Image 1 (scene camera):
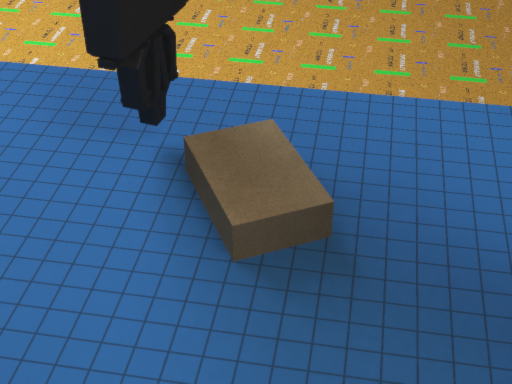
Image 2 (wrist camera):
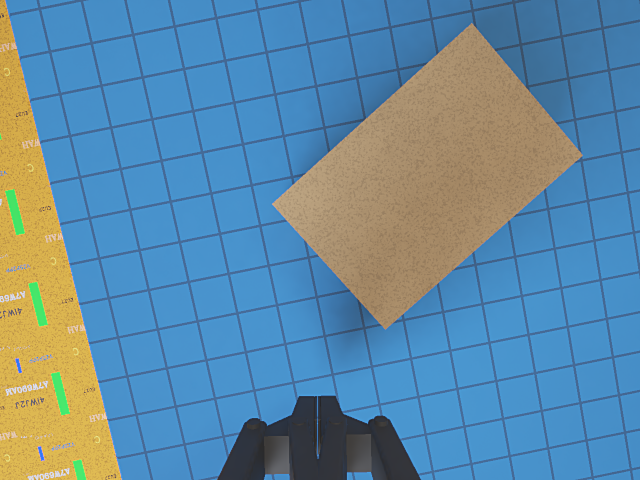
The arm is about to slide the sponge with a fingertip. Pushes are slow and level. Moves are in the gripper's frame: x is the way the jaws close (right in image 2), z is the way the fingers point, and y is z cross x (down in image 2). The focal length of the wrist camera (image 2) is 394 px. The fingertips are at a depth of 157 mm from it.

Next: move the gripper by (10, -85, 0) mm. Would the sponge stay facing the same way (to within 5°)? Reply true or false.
false

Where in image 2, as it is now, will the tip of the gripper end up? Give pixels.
(340, 195)

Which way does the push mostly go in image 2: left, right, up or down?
up

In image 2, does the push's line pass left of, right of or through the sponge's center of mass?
Left of it

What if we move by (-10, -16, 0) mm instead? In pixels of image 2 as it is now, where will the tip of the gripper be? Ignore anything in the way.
(290, 371)

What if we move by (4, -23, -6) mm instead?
(327, 360)

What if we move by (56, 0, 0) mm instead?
(457, 408)

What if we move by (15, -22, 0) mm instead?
(354, 357)
